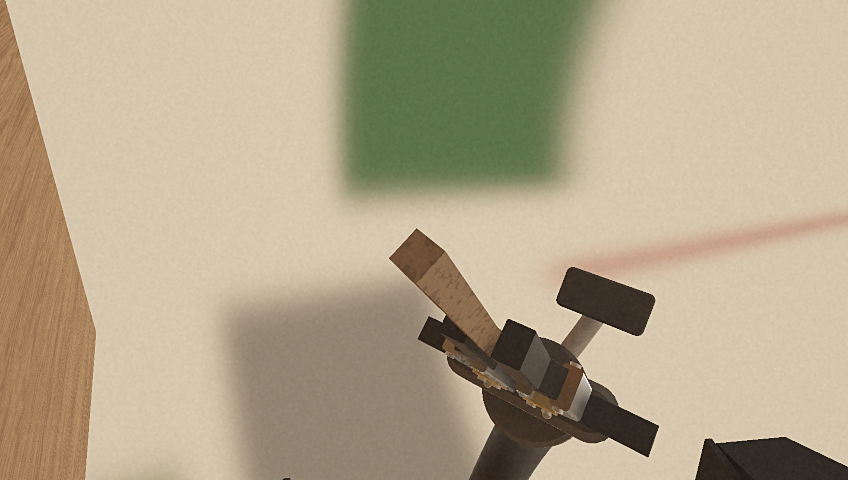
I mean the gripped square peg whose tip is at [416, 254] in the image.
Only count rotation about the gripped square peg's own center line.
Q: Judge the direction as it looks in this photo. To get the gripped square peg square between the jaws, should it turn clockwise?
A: No

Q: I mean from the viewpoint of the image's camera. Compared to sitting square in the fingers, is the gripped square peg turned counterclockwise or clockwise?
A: Clockwise

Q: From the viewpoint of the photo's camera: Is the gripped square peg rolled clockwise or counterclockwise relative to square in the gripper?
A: Clockwise

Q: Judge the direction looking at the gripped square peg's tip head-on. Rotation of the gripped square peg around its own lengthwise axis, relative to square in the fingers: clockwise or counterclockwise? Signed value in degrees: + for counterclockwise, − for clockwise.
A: -16
